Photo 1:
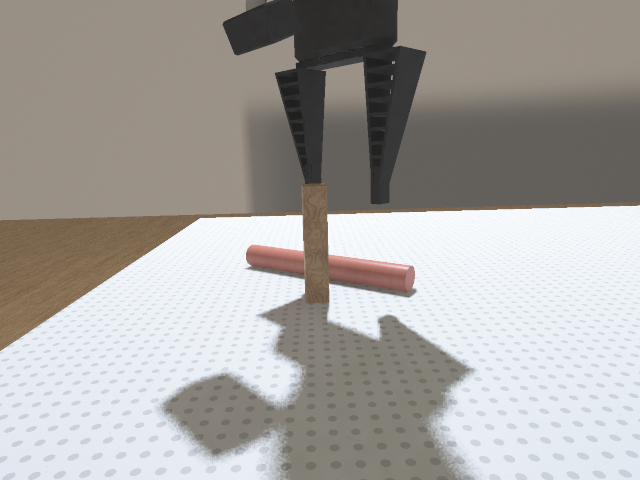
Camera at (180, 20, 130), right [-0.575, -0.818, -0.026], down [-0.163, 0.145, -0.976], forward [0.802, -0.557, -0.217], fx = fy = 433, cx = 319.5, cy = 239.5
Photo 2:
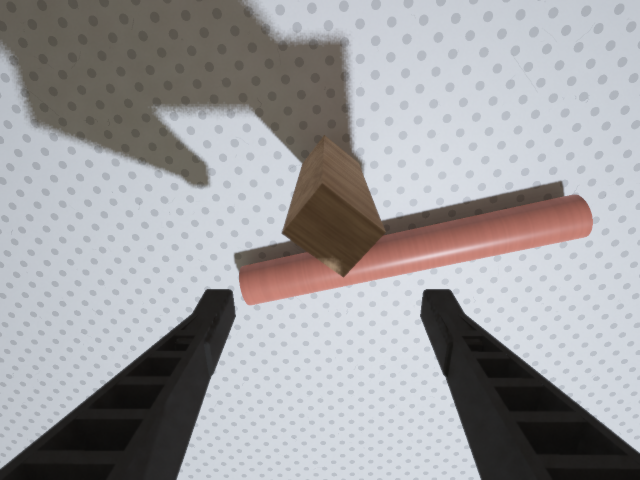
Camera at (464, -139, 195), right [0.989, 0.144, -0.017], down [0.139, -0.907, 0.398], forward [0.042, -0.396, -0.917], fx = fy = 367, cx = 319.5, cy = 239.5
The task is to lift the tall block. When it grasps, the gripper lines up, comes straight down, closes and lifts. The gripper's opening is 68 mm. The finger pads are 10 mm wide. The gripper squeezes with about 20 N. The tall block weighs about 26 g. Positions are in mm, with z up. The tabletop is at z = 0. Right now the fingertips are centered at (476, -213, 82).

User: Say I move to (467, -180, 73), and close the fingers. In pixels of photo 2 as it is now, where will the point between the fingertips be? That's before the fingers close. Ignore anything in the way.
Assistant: (316, 208)

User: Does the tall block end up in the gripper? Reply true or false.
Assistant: true

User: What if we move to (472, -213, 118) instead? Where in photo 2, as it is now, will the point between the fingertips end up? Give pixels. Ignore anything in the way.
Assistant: (314, 375)

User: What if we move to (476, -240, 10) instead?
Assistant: (319, 274)
